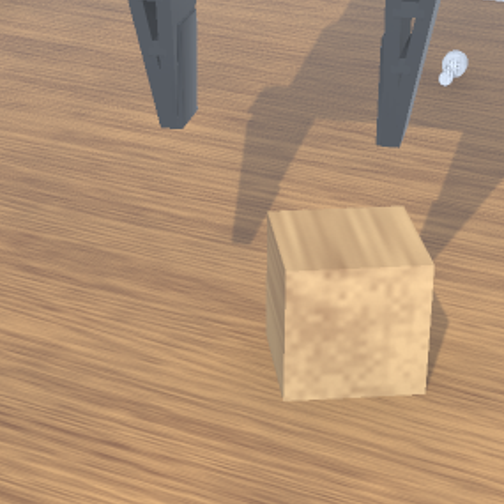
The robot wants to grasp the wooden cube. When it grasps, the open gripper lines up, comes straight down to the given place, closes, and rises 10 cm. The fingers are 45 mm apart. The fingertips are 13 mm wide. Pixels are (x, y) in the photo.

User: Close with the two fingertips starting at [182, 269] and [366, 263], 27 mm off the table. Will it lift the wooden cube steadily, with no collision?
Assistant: No.
